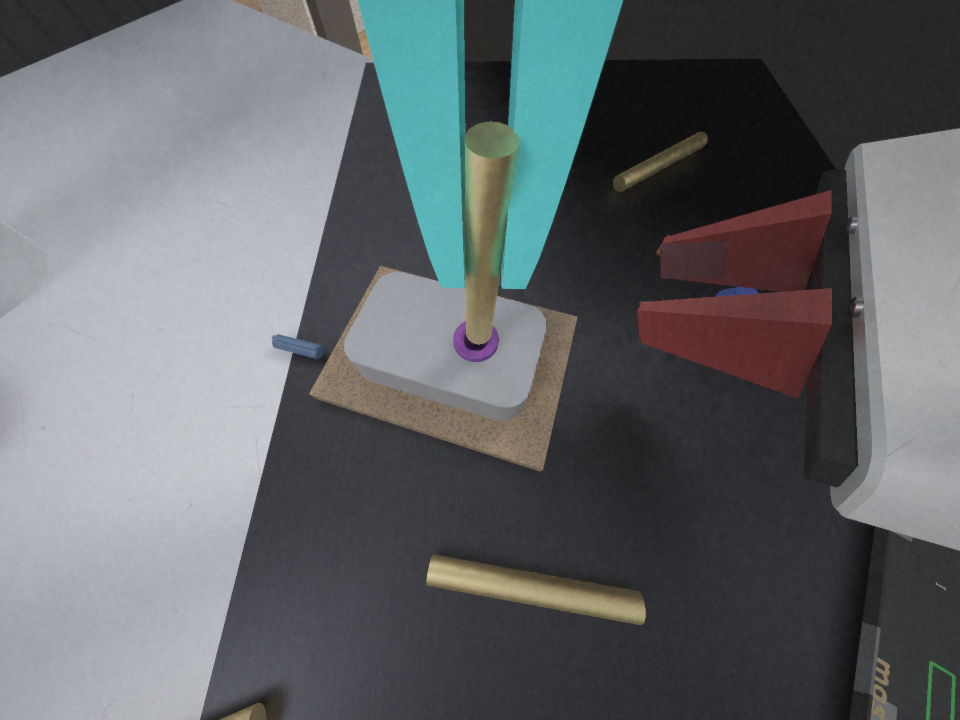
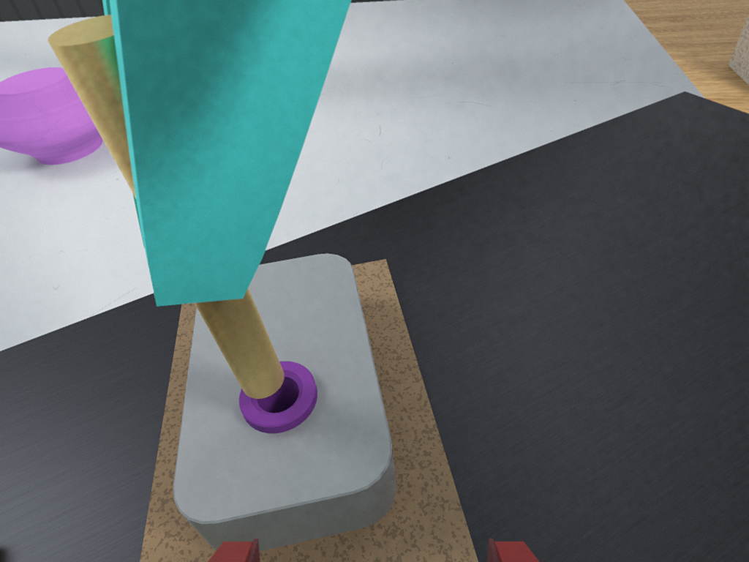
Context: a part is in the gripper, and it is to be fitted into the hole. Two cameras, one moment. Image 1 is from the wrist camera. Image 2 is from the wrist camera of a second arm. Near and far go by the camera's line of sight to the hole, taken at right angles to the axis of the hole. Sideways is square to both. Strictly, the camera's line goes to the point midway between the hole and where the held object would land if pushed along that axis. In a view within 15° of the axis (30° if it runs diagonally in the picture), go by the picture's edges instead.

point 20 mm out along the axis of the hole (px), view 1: (475, 315)
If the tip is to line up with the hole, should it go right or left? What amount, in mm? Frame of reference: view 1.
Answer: left, 1.3 mm
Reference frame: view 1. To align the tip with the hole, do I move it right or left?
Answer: left
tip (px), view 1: (478, 332)
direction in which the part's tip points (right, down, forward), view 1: [-0.02, 0.39, 0.92]
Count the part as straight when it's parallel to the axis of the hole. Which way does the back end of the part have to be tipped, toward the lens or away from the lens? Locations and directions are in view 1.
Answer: Away from the lens
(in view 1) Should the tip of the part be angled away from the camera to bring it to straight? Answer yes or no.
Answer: no
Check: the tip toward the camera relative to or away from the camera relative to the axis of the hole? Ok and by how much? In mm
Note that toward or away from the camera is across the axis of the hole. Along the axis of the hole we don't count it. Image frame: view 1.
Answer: toward, 2.3 mm
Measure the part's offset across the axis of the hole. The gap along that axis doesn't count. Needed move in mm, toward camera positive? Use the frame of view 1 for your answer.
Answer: -2.3 mm
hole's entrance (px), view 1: (475, 338)
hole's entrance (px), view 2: (277, 391)
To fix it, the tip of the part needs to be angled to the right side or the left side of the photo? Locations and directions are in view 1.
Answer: It needs to be angled to the right side.
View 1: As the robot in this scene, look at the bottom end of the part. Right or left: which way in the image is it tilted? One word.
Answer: left
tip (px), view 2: (262, 379)
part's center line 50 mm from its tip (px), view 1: (483, 259)
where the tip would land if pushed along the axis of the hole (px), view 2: (270, 398)
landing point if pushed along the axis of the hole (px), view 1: (478, 342)
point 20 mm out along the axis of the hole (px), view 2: (259, 347)
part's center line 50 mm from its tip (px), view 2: (194, 238)
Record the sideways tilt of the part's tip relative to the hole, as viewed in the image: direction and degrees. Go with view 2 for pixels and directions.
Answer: Right, 2°
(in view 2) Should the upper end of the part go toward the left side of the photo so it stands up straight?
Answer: No
